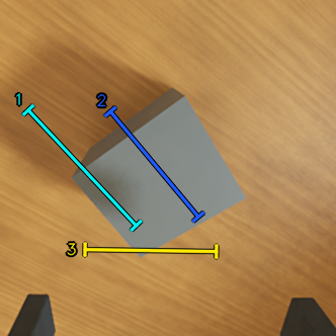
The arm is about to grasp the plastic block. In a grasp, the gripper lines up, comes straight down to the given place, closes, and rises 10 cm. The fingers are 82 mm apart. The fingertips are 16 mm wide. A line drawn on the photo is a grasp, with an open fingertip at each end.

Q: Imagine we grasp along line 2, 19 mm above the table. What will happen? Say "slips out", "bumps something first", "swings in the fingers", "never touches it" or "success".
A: success
